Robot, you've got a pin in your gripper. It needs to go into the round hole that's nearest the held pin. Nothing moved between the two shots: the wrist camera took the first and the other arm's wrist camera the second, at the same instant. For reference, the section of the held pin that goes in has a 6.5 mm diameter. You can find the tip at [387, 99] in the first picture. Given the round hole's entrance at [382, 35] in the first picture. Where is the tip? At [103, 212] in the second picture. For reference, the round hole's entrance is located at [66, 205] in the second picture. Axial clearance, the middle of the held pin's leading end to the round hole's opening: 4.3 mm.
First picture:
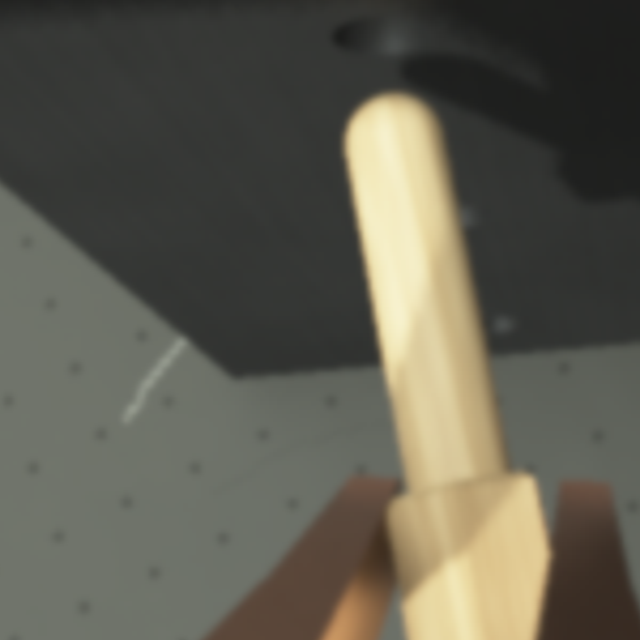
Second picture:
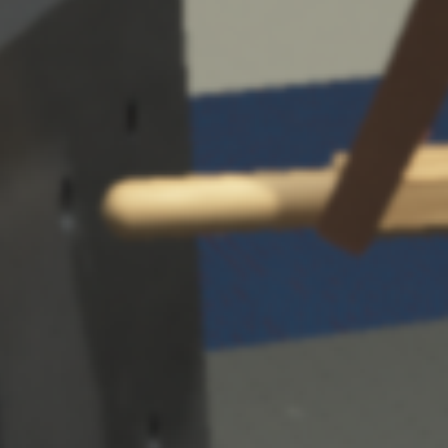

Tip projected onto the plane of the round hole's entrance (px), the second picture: [67, 213]
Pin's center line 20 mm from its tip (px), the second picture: [279, 201]
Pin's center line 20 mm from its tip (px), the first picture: [442, 388]
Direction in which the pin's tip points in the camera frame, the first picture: [-0.19, -0.90, 0.39]
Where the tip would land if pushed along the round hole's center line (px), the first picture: [384, 40]
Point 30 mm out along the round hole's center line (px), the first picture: [406, 484]

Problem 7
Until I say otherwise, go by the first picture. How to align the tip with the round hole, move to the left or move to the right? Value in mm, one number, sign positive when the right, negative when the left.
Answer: -0.1

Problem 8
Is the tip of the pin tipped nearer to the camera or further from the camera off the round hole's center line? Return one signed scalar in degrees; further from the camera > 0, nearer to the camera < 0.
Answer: 1

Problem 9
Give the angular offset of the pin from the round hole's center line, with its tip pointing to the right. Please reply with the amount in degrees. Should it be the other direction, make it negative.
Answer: -7

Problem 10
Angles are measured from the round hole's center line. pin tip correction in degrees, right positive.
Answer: 7

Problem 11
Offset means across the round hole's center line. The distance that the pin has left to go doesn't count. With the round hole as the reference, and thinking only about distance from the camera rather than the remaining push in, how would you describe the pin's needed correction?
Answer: Closer to the camera
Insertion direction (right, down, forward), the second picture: [-0.99, 0.02, 0.12]
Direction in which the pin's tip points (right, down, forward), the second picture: [-1.00, 0.06, 0.00]

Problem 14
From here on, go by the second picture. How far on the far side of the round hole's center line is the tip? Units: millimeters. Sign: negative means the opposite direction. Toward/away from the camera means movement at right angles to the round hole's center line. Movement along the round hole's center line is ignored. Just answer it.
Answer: 0.2
